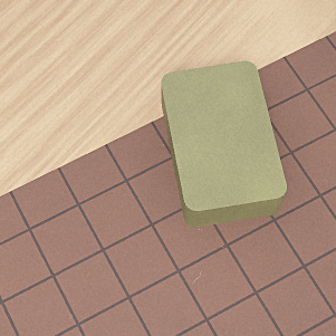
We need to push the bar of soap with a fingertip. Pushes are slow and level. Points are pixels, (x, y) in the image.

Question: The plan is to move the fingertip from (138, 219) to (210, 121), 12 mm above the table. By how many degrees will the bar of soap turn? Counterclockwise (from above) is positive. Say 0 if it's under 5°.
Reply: -15
